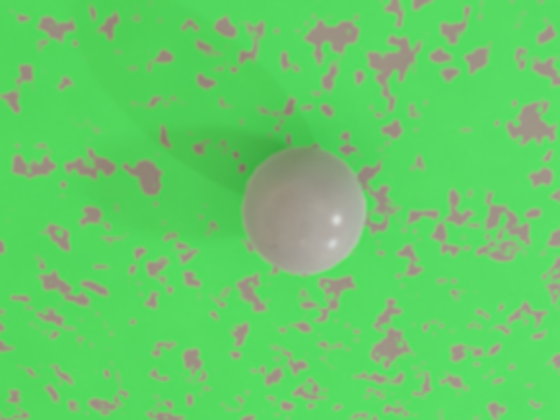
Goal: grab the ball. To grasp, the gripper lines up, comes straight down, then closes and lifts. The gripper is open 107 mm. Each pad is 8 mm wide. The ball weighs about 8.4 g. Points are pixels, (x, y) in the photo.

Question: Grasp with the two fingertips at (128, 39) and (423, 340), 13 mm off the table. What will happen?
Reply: It's held firmly, and lifts cleanly.
